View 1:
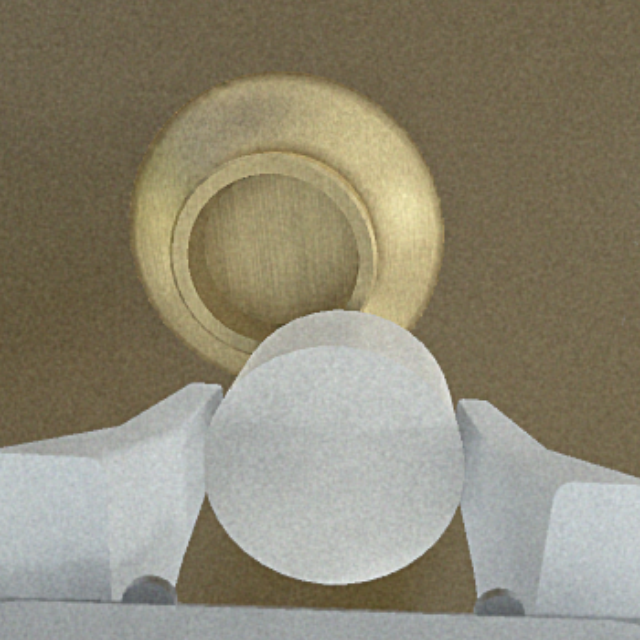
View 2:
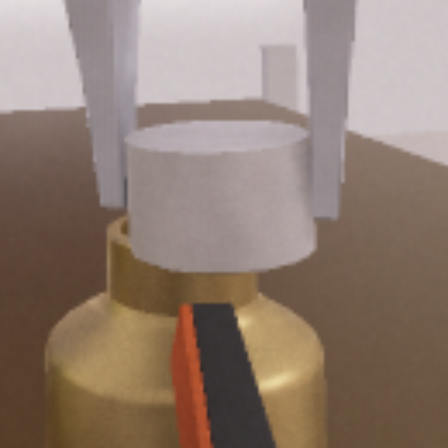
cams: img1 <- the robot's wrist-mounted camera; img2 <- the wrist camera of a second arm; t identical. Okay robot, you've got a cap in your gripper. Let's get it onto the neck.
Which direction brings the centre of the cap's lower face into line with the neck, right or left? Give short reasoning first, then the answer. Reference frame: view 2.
Leading end at (222, 244), neck at (180, 227)
Gap along the axis ≈ 5.2 mm
Pushed straight on, it lands at (222, 266)
Its miss has a component of 40.7 px right
Scale that way ≈ 3.87 px/mm
Offset = 40.7 / 3.87 = 10.5 mm
Final answer: left
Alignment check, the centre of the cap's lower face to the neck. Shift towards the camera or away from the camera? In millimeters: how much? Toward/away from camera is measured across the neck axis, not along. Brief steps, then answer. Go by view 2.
Leading end at (222, 244), neck at (180, 227)
Gap along the axis ≈ 5.2 mm
Pushed straight on, it lands at (222, 266)
Its miss has a component of 37.8 px towards the camera
Scale that way ≈ 1.18 px/mm
Offset = 37.8 / 1.18 = 32.0 mm
Final answer: away, 32.0 mm
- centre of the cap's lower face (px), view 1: (343, 415)
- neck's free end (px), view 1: (274, 261)
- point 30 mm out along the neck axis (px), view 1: (252, 293)
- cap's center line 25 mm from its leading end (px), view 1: (335, 468)
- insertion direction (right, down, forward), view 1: [-0.06, -0.31, 0.95]
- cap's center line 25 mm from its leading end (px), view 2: (215, 139)
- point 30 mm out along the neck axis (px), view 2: (178, 118)
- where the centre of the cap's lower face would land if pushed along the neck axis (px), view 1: (343, 406)
